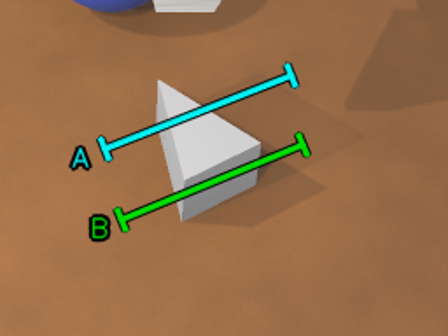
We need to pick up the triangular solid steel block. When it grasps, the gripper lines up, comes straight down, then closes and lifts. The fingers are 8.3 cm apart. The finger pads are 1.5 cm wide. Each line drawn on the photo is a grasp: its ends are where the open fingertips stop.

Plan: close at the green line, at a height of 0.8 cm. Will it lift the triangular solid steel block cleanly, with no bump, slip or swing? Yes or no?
Yes
